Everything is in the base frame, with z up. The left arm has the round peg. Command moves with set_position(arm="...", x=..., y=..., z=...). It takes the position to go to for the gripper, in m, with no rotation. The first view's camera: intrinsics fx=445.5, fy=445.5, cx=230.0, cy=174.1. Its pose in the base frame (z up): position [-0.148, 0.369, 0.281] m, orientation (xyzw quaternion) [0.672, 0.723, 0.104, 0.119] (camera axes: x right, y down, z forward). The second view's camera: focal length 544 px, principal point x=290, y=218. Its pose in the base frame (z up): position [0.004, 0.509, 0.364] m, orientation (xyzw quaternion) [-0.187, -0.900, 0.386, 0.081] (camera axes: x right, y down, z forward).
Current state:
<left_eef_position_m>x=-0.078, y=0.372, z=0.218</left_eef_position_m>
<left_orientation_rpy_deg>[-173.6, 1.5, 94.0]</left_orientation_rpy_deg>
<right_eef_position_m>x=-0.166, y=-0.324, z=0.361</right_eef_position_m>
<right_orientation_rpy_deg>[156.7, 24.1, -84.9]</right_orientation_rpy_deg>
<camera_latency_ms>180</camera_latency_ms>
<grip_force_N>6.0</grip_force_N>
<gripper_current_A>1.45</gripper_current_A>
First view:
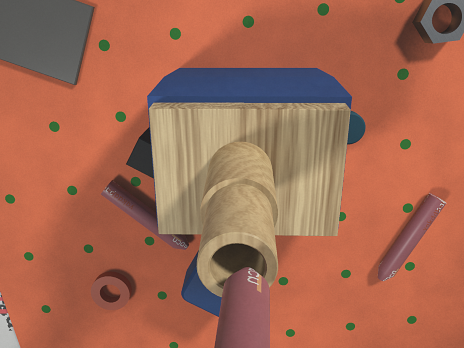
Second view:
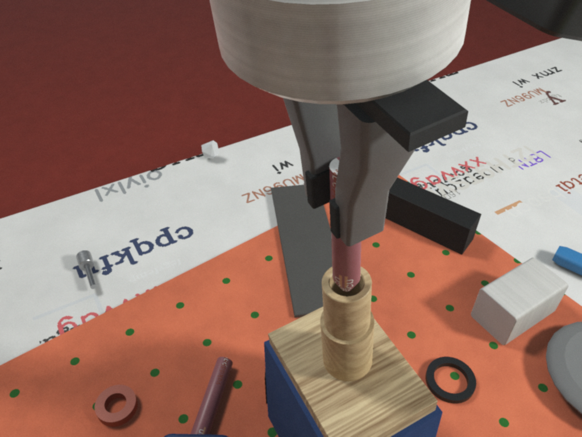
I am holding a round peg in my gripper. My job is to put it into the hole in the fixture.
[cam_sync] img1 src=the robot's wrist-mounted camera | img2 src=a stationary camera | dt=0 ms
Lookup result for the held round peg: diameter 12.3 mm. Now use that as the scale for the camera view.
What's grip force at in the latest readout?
6.0 N
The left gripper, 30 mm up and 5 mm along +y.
set_position(arm="left", x=-0.078, y=0.377, z=0.248)
